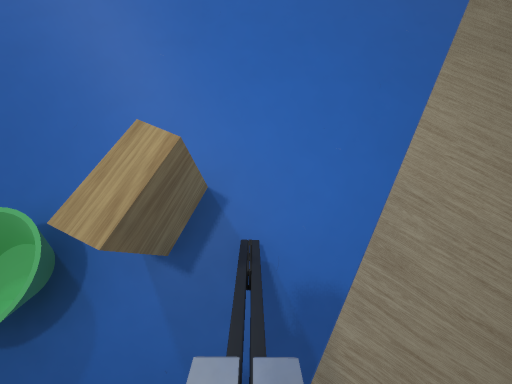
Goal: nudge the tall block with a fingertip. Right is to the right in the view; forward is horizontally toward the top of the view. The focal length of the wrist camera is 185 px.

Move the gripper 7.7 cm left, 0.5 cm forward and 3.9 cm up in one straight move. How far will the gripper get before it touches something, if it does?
About 6.3 cm

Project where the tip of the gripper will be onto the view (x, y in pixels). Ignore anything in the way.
[128, 233]

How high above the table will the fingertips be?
4.6 cm

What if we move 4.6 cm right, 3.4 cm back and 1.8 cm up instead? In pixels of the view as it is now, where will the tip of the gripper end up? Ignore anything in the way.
[316, 297]

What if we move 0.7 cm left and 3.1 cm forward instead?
[242, 210]

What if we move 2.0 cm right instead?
[273, 247]
